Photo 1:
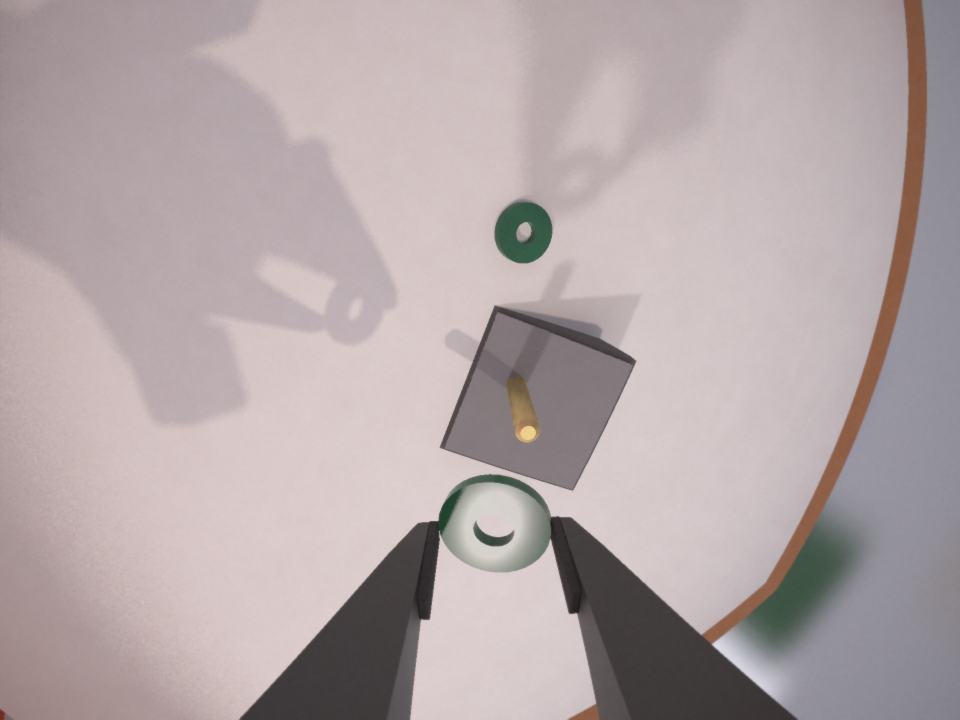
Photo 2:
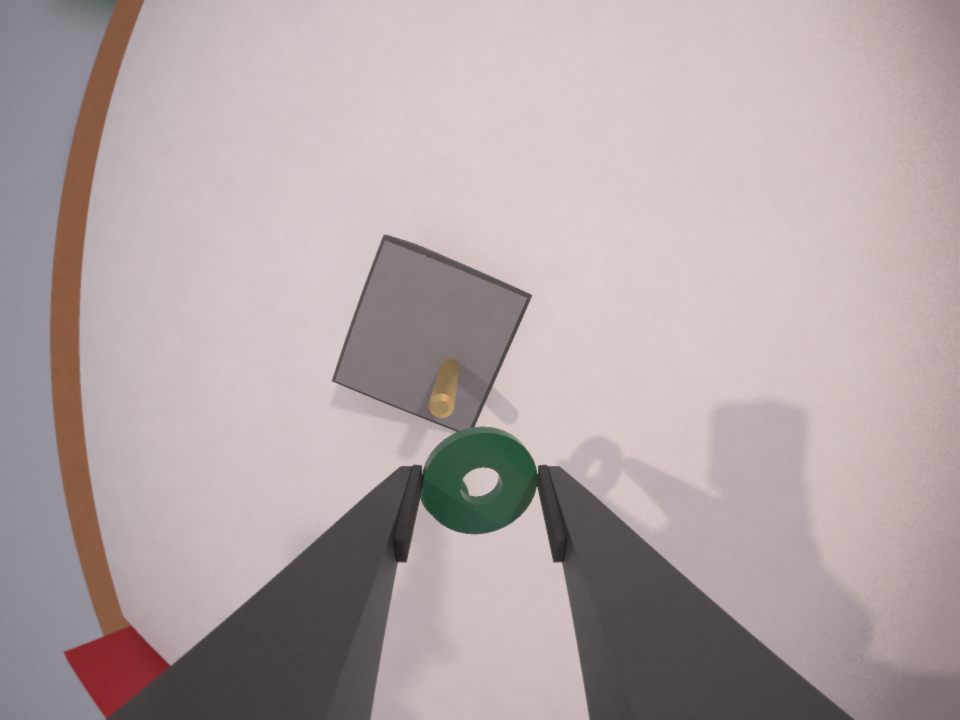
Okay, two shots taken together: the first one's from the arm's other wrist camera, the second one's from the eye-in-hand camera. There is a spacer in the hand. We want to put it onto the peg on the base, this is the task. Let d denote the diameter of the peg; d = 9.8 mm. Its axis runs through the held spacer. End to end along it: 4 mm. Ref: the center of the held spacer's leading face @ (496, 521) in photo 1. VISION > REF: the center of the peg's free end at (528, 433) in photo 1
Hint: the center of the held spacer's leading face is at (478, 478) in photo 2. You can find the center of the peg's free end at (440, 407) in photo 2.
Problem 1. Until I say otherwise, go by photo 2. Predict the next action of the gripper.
Swing the spacer's tail end 10° to the left, pivoting on its leading end. Move the spacer 13.9 mm to the left and 2.1 mm further from the camera. Then slide it straight on.
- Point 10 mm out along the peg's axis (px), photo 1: (531, 444)
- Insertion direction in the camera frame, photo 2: [0.00, -0.24, 0.97]
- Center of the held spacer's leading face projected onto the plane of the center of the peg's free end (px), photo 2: (478, 406)
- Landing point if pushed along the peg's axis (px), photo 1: (491, 435)
